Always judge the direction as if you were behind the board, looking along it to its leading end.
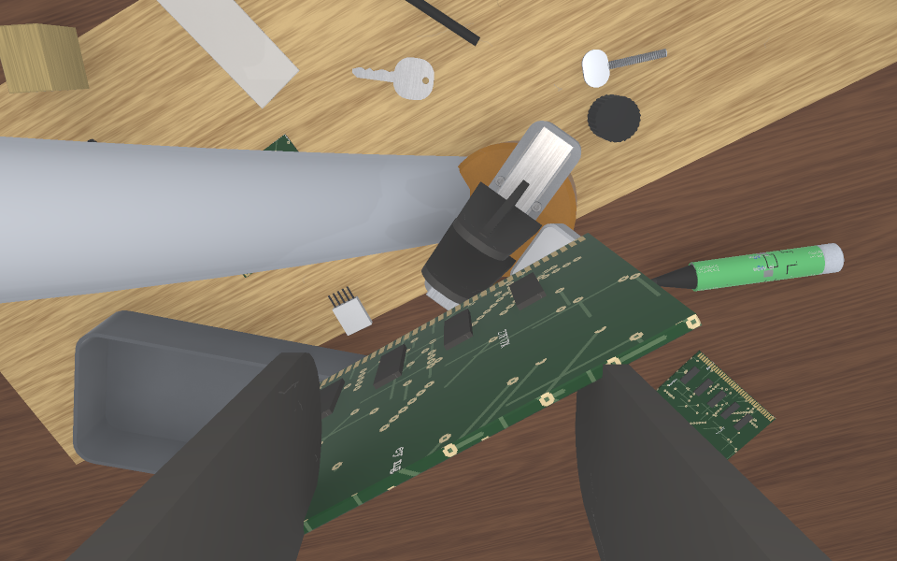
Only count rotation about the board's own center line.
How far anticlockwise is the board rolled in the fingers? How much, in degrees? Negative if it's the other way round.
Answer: 30
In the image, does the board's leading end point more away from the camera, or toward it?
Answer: Away
